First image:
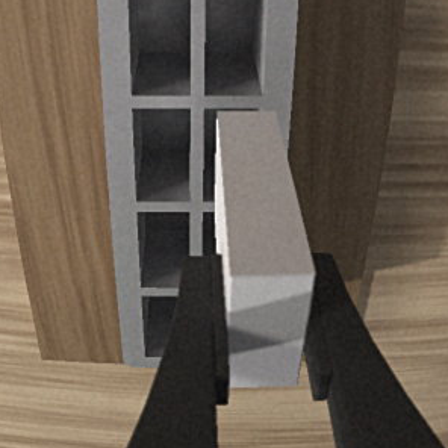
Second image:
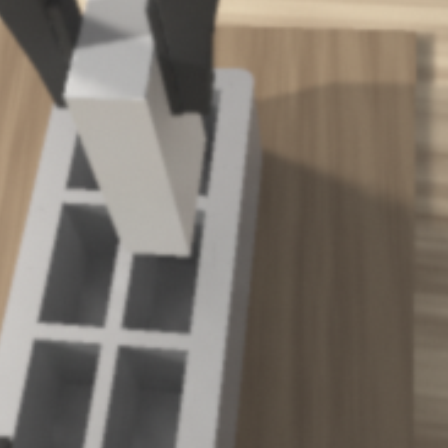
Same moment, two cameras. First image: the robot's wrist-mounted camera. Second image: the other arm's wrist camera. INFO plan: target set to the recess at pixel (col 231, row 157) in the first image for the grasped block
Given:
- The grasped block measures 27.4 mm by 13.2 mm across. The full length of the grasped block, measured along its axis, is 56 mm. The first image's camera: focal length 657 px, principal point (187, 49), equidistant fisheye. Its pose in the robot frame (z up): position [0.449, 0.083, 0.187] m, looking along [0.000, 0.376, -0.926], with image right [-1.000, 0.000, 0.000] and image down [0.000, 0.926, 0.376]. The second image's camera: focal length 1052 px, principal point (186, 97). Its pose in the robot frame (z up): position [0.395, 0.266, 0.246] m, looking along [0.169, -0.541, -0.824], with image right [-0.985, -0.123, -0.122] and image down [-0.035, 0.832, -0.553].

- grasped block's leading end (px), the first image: (243, 162)
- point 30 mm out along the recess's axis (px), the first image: (239, 225)
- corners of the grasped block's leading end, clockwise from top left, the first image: (216, 110), (275, 110), (268, 209), (214, 209)
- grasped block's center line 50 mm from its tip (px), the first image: (263, 312)
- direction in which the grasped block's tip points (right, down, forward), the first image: [0.00, -0.37, 0.93]
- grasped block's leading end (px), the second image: (166, 194)
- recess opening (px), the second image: (164, 268)
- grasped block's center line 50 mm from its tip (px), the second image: (124, 50)
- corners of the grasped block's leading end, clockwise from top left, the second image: (145, 137), (205, 139), (189, 256), (125, 252)
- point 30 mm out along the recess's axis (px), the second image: (143, 202)
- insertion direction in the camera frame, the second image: [0.12, 0.55, 0.82]
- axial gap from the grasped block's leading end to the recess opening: 17 mm
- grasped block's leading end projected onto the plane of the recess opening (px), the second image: (177, 231)
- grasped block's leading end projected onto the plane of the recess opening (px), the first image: (238, 127)
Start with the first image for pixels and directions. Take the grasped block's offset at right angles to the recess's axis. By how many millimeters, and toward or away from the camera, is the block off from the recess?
9 mm toward the camera.
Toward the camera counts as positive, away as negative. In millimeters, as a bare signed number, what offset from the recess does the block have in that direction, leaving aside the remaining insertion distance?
9
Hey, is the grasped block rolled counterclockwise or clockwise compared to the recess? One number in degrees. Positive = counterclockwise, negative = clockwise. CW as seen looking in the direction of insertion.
0
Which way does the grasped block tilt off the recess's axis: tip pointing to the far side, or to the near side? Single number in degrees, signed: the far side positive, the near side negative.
1
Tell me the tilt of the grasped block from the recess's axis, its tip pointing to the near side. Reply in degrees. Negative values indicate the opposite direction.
-1
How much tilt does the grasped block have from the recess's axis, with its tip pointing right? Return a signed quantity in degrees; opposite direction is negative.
0
